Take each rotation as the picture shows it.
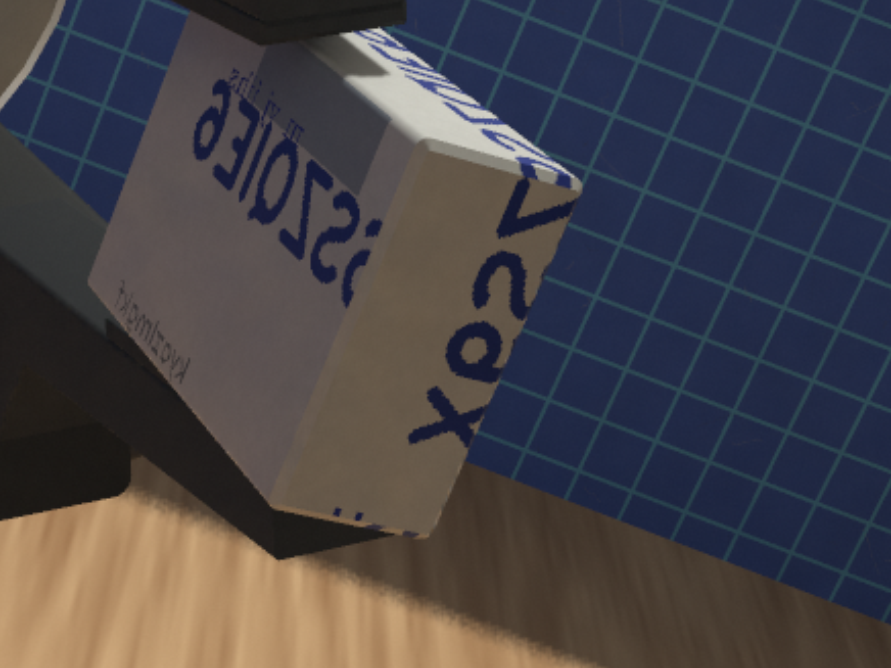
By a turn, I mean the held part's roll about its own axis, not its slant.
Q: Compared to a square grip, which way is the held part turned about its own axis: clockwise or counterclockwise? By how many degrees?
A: 22.3° clockwise

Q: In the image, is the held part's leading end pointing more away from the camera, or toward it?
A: Toward
